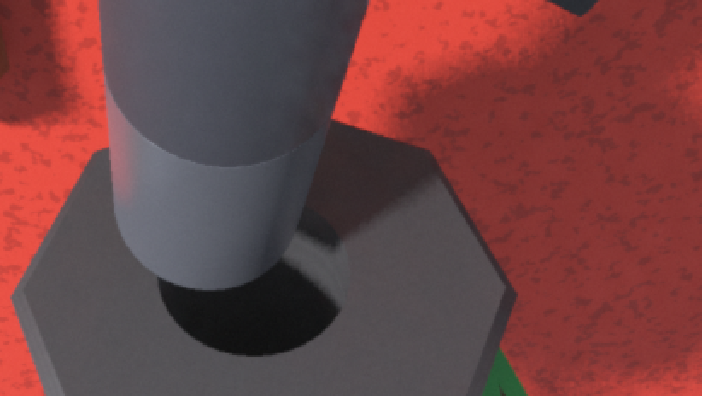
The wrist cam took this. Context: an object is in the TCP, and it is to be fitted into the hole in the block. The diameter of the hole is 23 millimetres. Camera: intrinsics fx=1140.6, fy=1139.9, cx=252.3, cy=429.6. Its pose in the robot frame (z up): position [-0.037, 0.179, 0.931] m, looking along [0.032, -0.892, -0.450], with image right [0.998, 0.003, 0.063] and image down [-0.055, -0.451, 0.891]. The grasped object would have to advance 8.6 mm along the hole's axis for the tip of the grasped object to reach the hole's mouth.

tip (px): (207, 203)
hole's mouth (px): (253, 271)
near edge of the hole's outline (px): (256, 356)
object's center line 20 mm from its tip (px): (217, 118)
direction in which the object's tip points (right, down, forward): [-0.09, 0.21, 0.97]
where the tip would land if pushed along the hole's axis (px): (209, 245)
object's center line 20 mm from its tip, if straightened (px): (201, 80)
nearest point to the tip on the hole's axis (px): (254, 230)
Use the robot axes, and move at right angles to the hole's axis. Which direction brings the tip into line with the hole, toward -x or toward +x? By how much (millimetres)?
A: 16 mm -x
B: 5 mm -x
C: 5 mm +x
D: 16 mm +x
C
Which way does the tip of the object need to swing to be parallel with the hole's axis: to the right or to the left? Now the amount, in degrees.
4° right
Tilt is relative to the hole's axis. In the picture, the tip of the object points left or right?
left
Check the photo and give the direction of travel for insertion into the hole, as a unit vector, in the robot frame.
[0.00, -1.00, -0.04]
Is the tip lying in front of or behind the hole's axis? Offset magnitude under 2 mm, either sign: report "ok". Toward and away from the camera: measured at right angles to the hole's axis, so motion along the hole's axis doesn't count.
behind
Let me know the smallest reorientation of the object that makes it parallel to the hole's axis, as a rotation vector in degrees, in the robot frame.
[-13, 0, 4]
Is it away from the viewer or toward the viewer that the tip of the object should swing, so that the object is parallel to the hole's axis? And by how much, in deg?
12° toward
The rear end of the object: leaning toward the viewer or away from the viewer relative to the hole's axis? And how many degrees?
12° toward
